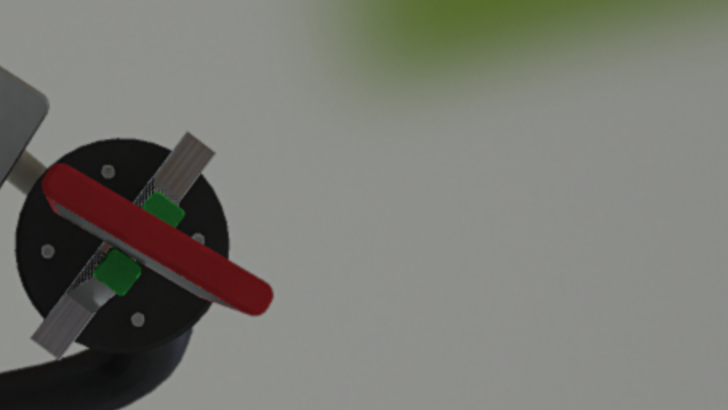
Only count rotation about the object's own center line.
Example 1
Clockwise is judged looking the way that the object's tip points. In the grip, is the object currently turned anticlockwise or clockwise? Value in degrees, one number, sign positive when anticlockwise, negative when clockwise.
-7
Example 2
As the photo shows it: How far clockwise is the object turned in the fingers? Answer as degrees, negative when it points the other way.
-7
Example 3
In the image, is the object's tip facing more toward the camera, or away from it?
Toward
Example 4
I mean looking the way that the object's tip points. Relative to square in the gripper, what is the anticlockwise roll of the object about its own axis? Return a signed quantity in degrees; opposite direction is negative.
-7
